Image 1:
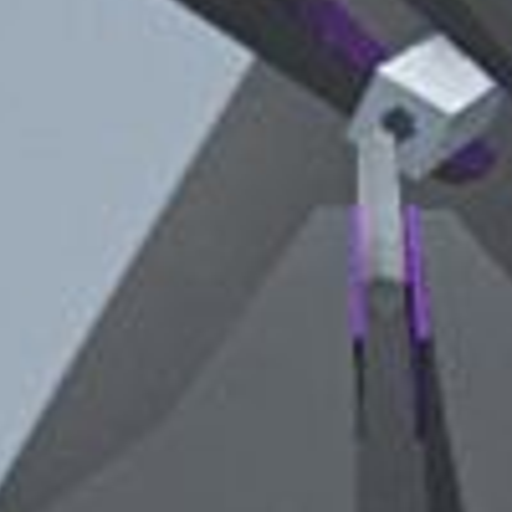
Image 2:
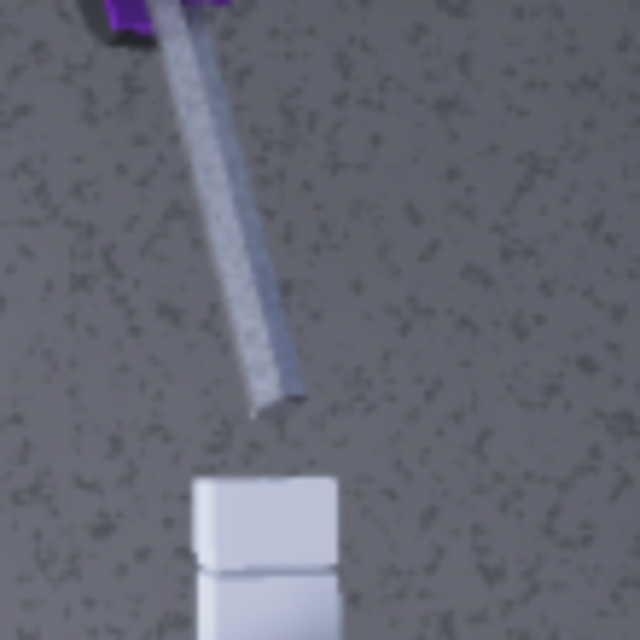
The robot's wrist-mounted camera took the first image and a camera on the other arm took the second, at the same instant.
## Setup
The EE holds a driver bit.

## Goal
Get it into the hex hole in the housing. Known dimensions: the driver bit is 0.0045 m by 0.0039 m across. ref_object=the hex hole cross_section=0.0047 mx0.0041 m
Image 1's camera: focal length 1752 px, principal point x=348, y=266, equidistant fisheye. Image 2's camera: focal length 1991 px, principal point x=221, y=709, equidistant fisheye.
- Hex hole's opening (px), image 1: x=398, y=125
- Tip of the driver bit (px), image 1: x=376, y=146
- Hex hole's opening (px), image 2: x=263, y=478
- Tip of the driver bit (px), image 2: x=279, y=409
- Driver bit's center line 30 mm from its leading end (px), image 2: x=190, y=67
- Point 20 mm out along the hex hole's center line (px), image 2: x=254, y=211
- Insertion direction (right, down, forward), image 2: [0.03, 0.99, 0.12]
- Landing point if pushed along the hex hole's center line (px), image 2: x=281, y=478
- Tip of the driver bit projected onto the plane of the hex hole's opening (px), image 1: x=392, y=134

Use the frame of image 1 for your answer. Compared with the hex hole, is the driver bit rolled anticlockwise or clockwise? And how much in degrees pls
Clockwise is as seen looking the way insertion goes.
Can't tell exactly from this view: probably between 25° clockwise and 7° anticlockwise. A closer look or another angle would help.

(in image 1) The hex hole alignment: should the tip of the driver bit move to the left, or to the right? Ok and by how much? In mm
Right, 1 mm

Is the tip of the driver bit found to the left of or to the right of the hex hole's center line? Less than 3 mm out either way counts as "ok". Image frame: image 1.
ok

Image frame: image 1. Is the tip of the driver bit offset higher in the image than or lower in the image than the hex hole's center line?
Lower

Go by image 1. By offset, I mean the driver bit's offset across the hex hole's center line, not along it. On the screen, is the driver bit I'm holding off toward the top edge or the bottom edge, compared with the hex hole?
bottom

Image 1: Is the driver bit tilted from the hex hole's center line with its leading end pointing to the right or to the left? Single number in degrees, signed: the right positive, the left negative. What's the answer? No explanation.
-21
